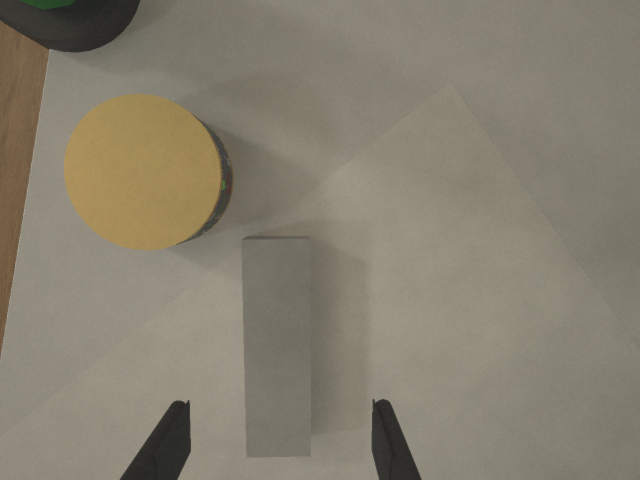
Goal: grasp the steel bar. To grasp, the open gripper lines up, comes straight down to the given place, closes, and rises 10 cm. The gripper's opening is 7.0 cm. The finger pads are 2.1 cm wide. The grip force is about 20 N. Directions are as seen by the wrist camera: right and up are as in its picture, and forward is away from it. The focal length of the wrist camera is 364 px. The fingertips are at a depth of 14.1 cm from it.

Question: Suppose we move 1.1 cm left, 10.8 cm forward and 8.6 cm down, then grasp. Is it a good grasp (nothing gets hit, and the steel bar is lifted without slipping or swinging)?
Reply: No
